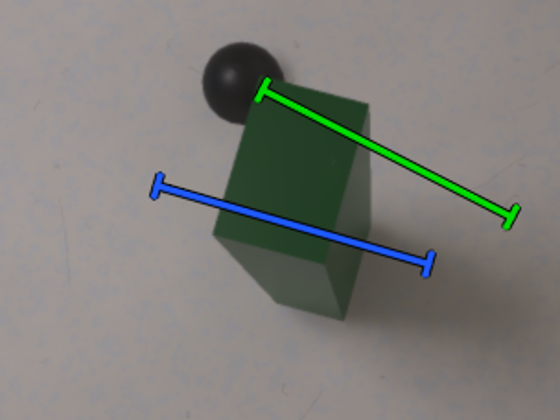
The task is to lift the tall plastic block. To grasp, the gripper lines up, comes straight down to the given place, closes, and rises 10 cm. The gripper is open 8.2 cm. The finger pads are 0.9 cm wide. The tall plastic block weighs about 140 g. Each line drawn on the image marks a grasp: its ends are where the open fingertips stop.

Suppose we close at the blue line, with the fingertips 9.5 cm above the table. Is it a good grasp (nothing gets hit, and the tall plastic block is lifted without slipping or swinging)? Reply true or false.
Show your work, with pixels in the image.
Open fingertips: (157, 185) and (428, 264)
Way in: clear.
The fingers overlap it by 3.5 cm from their tips.
Width at the pads: 2.8 cm
Once gripped, the pads press on it head-on.
Weight: about 140 g
Center of mass: (311, 227), 0.7 cm horizontally from the middle of where it's gripped
The pads can hold that.
Answer: true
